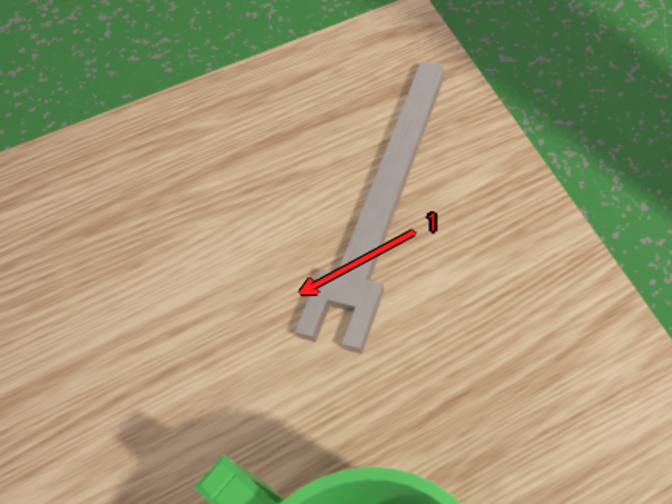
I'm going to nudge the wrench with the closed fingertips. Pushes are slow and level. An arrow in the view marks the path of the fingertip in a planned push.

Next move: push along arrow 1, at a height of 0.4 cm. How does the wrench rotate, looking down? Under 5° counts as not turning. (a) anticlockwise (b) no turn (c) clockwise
c
